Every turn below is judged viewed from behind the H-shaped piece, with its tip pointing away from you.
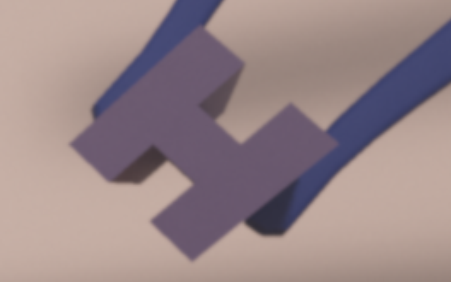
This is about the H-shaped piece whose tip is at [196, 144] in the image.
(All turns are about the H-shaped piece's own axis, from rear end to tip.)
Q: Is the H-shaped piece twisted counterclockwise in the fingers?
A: yes

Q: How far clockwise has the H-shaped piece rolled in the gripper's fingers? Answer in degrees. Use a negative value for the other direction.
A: -9
